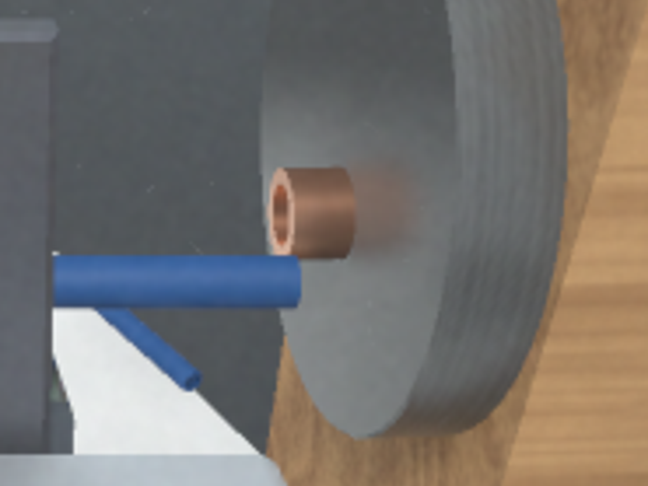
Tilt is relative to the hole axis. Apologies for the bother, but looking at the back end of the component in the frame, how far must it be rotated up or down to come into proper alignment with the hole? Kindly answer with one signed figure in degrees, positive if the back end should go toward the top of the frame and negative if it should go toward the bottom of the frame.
-2°
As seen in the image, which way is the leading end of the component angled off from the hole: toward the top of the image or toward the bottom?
bottom
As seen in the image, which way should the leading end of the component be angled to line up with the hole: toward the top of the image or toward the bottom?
top
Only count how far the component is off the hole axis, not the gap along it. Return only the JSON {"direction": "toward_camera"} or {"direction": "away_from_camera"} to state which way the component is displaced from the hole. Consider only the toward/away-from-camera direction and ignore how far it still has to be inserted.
{"direction": "toward_camera"}
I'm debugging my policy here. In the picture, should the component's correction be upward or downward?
Upward
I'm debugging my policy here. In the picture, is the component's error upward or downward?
Downward
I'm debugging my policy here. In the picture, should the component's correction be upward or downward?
Upward
